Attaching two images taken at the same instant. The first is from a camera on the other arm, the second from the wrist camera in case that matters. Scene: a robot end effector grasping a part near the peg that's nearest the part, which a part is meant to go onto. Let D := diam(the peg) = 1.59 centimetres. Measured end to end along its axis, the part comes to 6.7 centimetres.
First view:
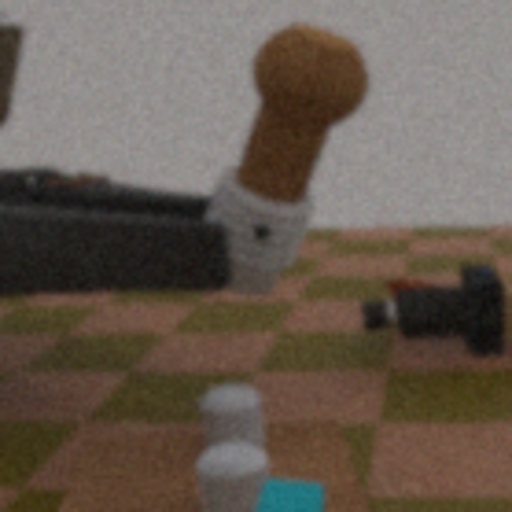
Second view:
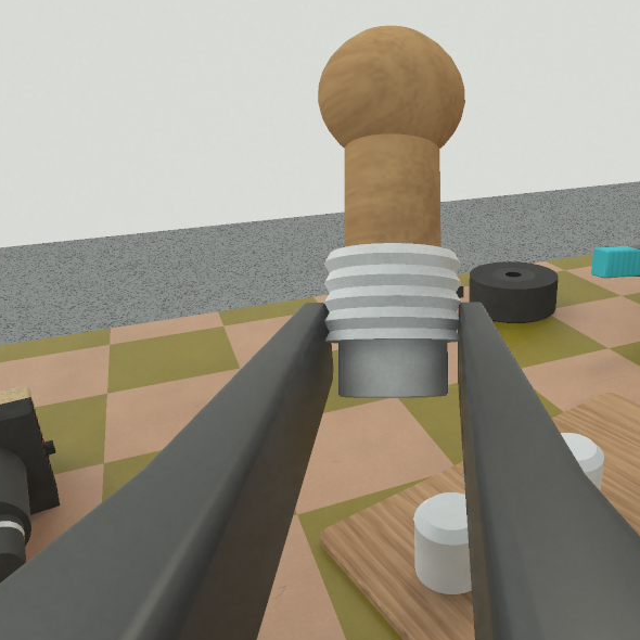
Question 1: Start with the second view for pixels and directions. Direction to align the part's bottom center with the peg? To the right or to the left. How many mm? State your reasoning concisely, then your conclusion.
Bottom at (393, 395), peg at (451, 510)
Gap along the axis ≈ 29.1 mm
Pushed straight on, it lands at (397, 519)
Its miss has a component of 54.1 px to the left
Scale that way ≈ 4.82 px/mm
Offset = 54.1 / 4.82 = 11.2 mm
Answer: Right, 11.2 mm
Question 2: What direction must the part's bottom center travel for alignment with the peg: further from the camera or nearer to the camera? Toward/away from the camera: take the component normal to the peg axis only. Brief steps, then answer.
The second view: bottom at (393, 395), peg at (451, 510)
The first view: bottom at (238, 274), peg at (230, 392)
Let g be the gap along the axis, d the offset away from the second view's camera, and s the offset to the right in the second view
s ≈ -11.2 mm
In the second view it looks 20.4 mm out along the axis: 0.77 g + 0.64 d + 0.03 s = 20.4
In the first view it looks 30.9 mm out along the axis: 0.94 g - 0.22 d - 0.27 s = 30.9
Solving: g = 29.1 mm, d = -2.6 mm
Answer: Further
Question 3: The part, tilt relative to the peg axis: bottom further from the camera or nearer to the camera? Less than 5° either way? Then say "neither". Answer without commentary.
Nearer
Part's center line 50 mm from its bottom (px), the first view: (300, 102)
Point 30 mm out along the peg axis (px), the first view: (220, 281)
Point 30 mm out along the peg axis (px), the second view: (452, 383)
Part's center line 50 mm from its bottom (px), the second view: (392, 134)
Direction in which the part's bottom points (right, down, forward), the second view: [0.01, 1.00, -0.07]
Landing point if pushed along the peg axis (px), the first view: (246, 378)
